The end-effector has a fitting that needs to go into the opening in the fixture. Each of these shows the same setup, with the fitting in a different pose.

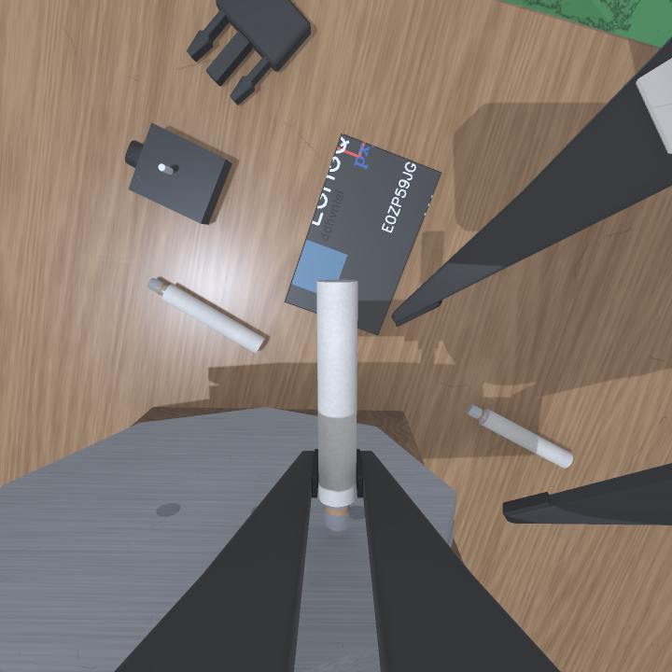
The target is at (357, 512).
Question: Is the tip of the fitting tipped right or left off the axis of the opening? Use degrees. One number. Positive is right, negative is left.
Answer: 1.0

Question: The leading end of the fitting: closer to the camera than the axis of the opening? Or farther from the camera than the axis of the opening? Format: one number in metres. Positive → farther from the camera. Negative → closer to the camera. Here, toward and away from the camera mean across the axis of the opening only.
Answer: -0.0086
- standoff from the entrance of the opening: 0.0006 m

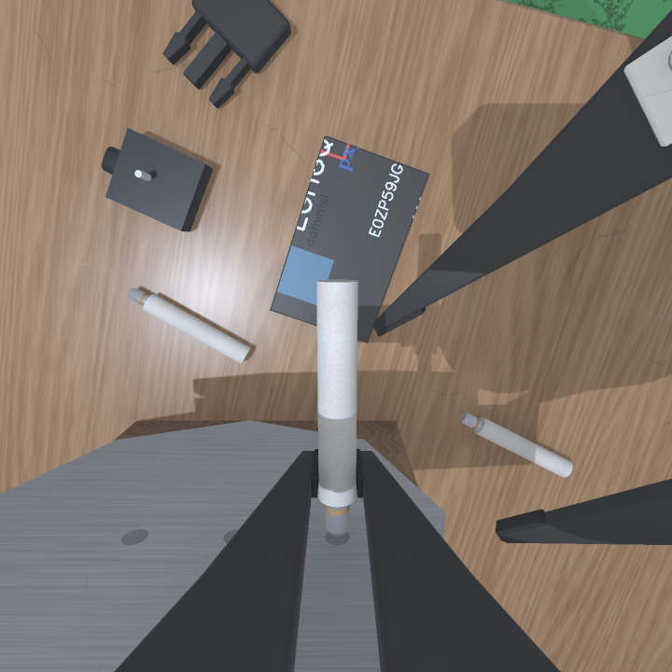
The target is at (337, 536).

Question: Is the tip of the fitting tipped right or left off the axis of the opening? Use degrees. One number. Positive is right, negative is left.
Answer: 0.0

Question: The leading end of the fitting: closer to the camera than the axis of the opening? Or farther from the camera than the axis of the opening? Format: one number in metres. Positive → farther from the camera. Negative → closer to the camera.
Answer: 0.0000
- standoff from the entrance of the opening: 0.0019 m

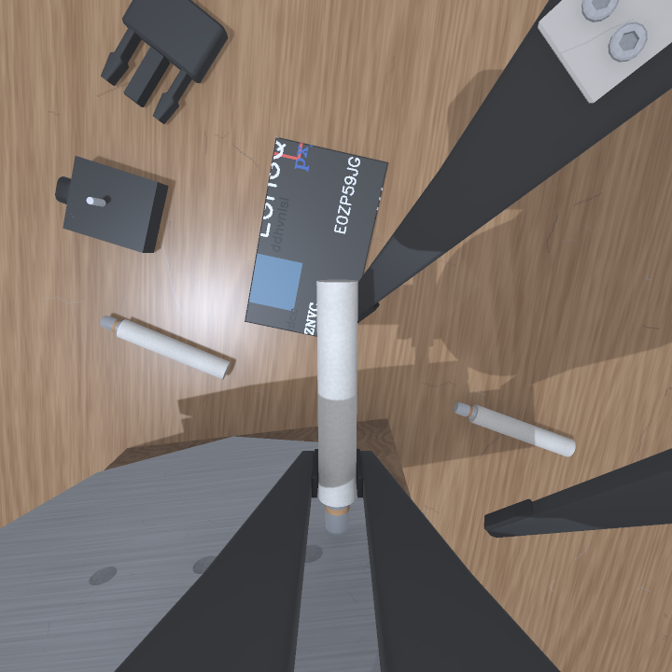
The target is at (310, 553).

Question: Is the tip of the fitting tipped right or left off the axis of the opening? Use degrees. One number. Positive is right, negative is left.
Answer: -6.9

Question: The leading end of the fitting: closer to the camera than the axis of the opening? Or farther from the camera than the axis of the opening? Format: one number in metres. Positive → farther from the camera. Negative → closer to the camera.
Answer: 0.0042
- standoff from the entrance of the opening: 0.0019 m

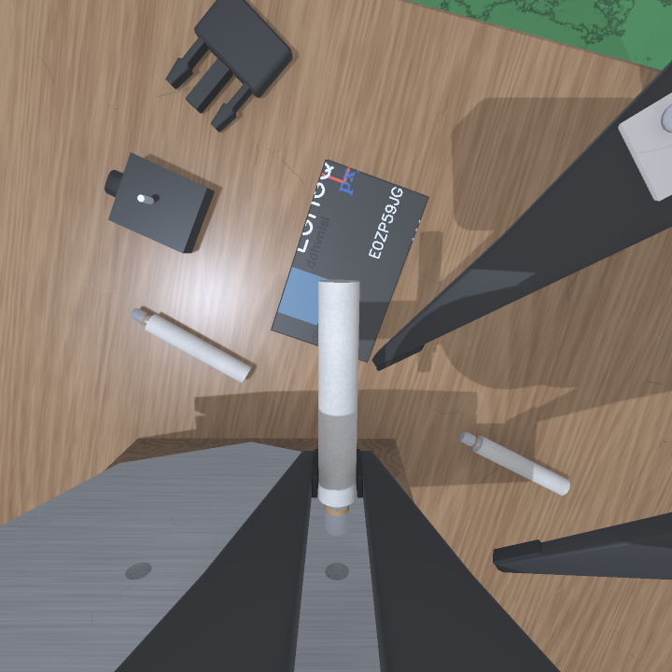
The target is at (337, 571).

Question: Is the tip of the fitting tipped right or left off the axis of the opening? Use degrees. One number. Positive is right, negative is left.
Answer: -0.3

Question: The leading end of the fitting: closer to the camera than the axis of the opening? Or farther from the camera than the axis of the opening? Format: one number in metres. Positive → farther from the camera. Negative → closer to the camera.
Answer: 0.0000
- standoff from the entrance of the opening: 0.0118 m

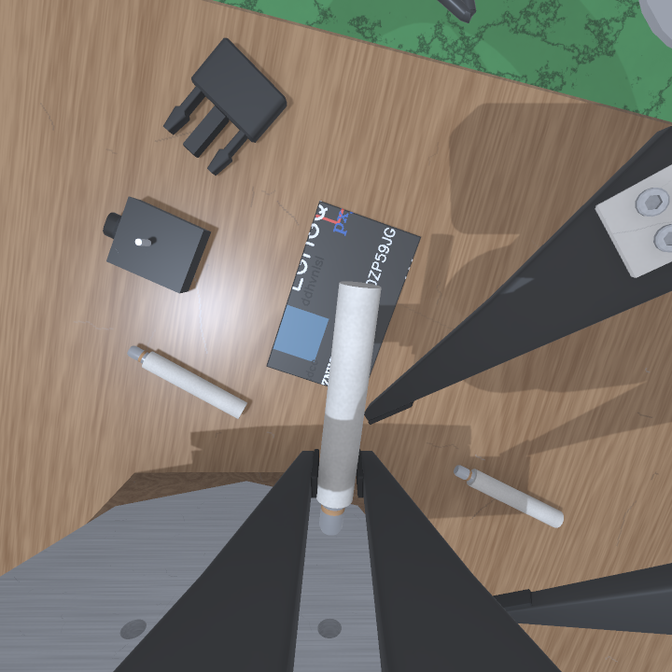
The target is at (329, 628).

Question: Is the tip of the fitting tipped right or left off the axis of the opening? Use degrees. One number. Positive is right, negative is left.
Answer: -6.2

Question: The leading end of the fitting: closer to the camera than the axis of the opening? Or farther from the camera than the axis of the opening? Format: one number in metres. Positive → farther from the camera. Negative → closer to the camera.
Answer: 0.0019
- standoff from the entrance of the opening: 0.0270 m

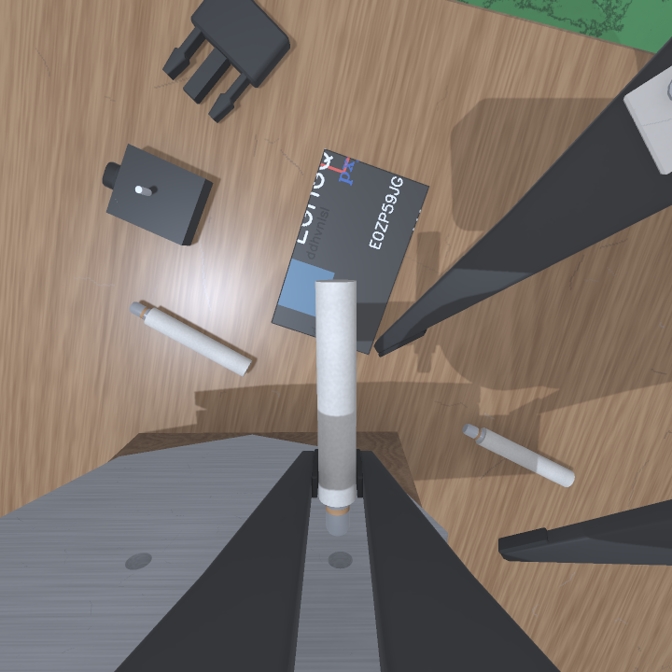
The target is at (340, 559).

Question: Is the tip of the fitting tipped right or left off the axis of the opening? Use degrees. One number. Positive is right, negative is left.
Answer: 0.0

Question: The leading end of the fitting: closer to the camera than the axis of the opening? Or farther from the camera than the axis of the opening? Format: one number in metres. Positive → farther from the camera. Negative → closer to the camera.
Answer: 0.0010
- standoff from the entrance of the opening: 0.0076 m

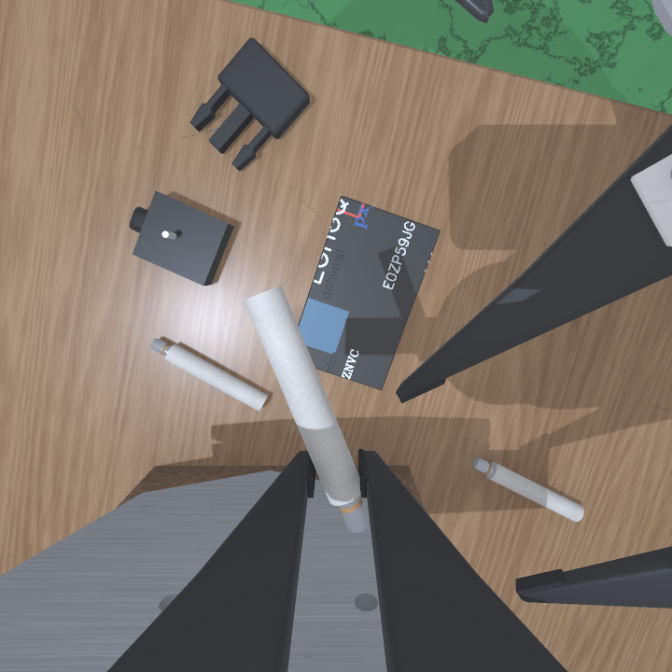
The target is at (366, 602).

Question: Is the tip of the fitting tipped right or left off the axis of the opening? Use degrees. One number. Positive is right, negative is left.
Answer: 21.2

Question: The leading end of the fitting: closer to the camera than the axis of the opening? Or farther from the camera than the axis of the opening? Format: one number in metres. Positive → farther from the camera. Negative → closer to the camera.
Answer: -0.0021
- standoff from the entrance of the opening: 0.0225 m
